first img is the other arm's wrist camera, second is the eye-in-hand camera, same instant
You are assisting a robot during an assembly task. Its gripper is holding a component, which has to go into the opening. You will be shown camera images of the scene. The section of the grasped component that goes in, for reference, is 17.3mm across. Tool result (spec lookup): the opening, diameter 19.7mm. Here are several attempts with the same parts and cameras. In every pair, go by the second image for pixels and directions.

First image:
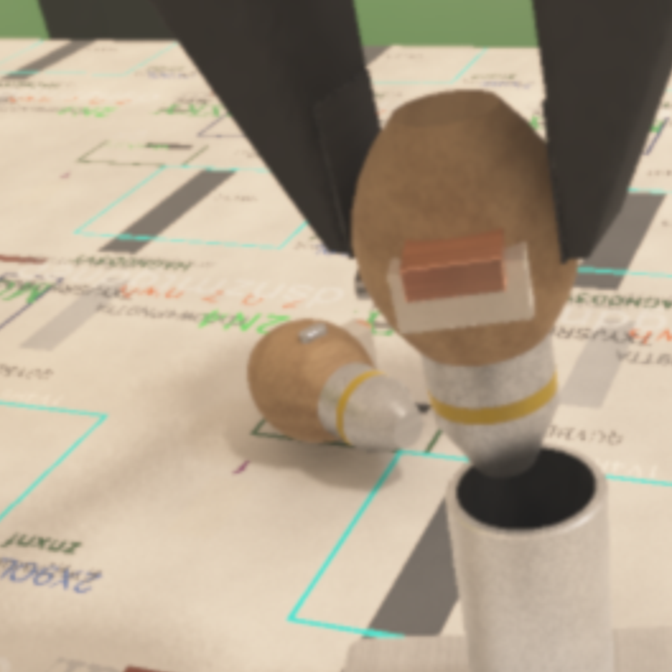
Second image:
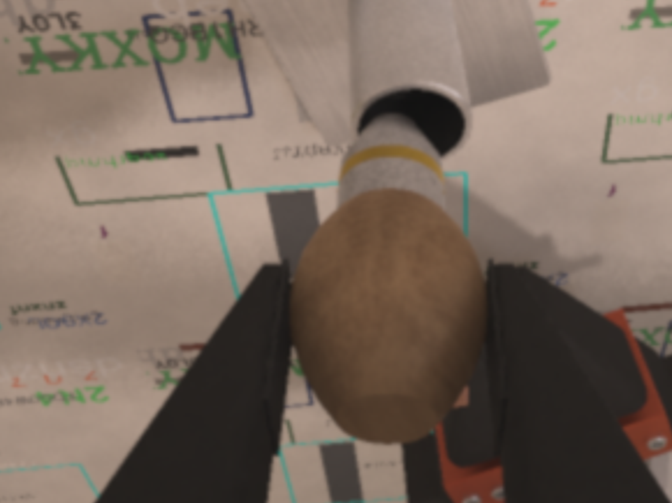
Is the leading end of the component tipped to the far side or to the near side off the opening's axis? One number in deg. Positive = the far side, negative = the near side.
0

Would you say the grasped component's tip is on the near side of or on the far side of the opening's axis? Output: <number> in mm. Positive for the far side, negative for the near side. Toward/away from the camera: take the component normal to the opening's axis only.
-2.4

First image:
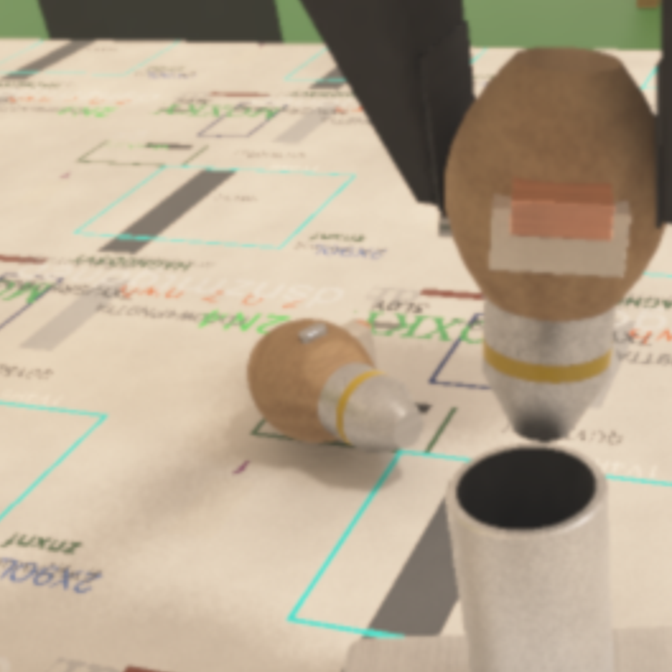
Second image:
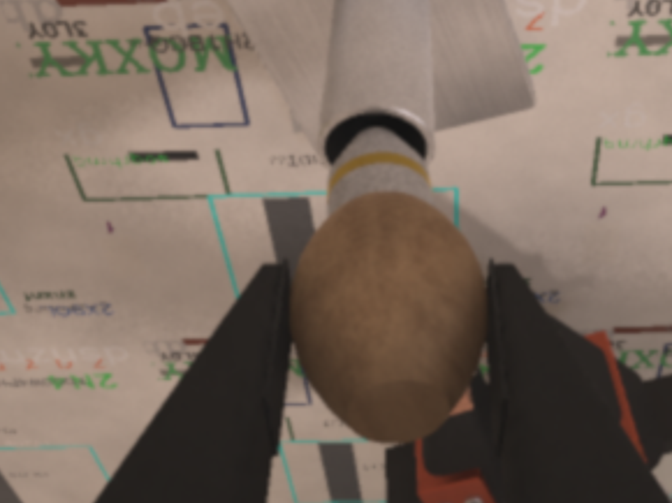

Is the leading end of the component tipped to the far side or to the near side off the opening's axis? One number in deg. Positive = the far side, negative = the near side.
7

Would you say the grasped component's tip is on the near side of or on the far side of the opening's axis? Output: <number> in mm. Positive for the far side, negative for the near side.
-6.8
